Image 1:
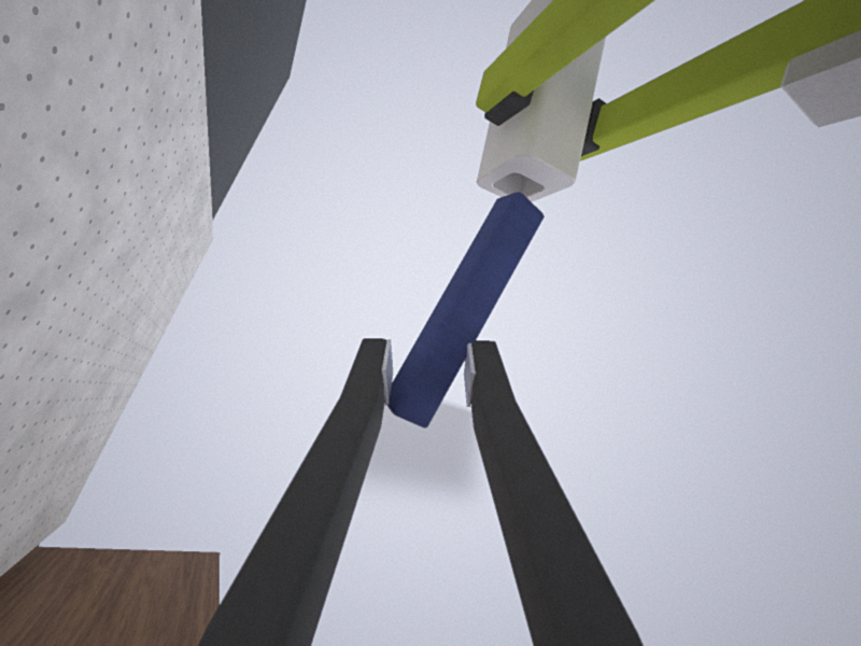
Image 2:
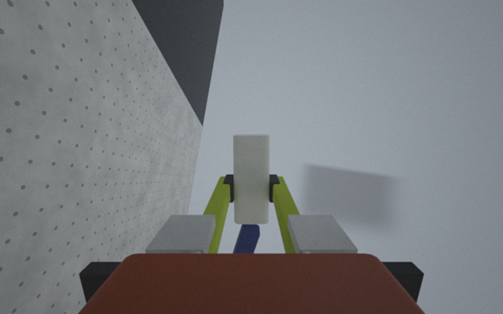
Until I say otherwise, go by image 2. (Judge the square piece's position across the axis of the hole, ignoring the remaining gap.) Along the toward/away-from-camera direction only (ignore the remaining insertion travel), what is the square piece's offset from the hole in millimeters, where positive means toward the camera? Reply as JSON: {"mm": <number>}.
{"mm": 6}
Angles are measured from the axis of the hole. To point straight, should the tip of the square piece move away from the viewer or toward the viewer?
away
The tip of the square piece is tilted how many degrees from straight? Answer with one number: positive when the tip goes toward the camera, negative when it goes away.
+5°
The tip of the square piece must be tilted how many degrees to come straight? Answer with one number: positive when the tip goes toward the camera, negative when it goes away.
-5°
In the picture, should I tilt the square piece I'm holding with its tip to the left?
Yes
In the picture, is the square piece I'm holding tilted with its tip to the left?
No
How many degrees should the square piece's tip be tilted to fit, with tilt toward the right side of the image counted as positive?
-17°
